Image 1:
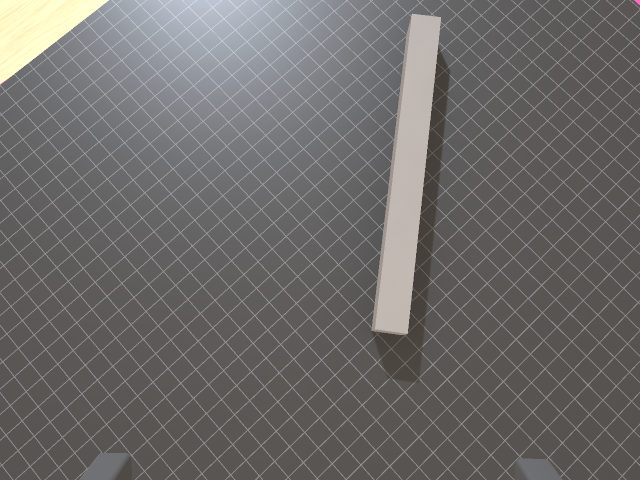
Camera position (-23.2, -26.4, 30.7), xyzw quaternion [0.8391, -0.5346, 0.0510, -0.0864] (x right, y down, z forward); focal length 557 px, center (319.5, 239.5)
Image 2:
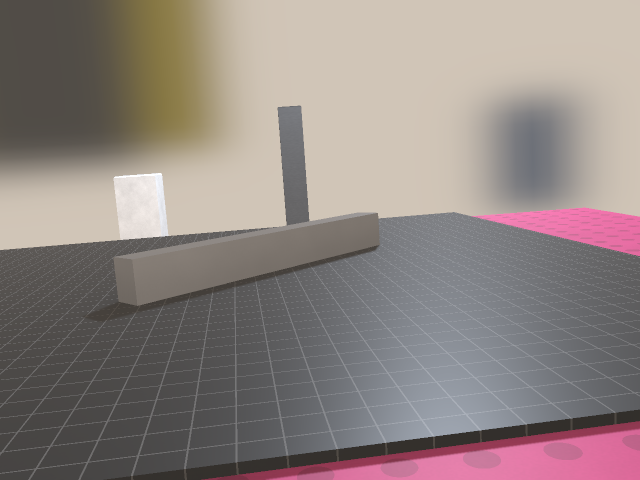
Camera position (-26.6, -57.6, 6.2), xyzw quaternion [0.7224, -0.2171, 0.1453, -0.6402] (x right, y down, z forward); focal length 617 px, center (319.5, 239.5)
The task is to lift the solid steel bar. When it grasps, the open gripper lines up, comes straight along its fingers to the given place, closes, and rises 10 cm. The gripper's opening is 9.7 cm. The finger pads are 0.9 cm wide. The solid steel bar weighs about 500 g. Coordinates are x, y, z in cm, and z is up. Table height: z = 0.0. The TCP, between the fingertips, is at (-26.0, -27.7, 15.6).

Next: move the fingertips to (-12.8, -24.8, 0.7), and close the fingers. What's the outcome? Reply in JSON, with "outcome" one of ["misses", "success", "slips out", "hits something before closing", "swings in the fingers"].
{"outcome": "success"}

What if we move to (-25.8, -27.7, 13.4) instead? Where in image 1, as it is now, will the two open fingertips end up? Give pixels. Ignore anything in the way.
(161, 451) and (492, 455)

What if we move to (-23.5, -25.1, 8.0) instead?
(169, 344) and (412, 347)

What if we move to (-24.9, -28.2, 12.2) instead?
(200, 426) and (508, 430)

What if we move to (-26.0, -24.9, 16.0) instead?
(31, 429) and (415, 434)

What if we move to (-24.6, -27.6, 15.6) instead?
(158, 421) and (532, 426)

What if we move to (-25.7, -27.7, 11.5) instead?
(179, 437) and (476, 441)
